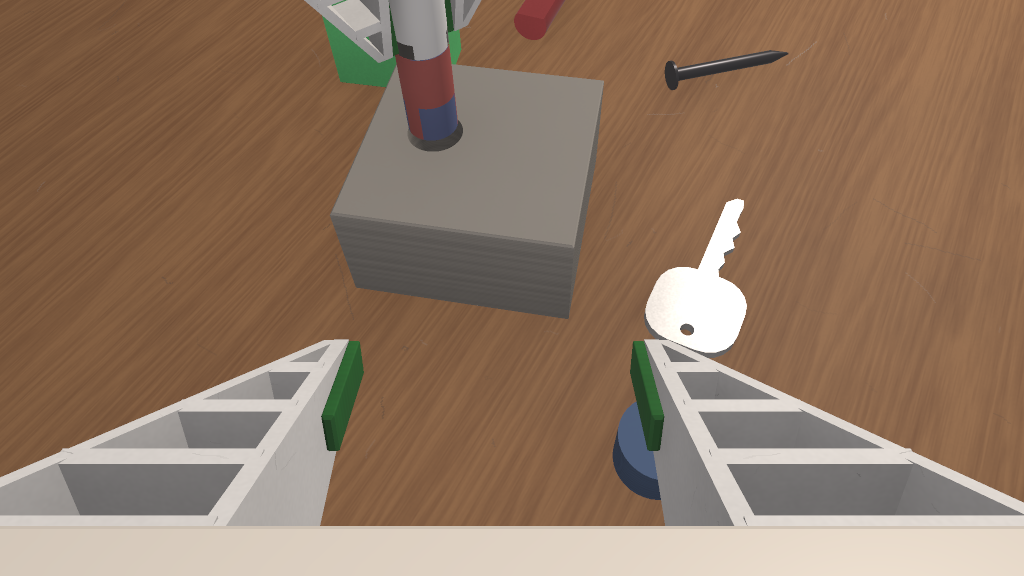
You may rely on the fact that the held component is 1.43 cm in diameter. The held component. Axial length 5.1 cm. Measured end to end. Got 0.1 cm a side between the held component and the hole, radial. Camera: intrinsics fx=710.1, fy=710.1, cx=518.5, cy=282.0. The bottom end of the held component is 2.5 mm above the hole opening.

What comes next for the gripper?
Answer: It's lined up and straight, so push it straight in.
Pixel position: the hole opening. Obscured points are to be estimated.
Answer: [435, 131]
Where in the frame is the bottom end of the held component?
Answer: [433, 124]
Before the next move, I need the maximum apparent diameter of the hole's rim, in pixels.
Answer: 56 px
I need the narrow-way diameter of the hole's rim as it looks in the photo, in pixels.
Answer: 38 px
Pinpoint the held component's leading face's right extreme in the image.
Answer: [457, 121]
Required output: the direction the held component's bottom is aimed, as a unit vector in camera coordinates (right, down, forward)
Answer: [0.02, 0.57, 0.82]
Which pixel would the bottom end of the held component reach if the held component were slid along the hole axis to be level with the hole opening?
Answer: [434, 130]
